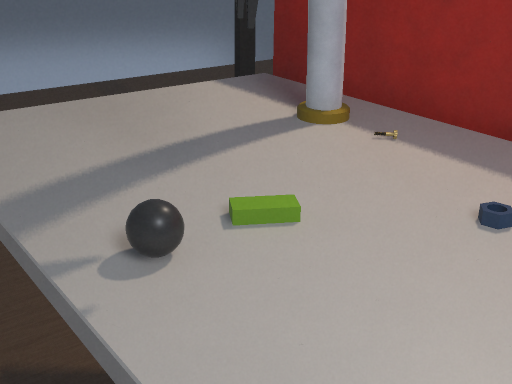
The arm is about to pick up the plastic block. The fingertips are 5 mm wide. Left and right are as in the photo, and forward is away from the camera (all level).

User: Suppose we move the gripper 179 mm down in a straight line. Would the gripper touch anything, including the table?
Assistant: No.
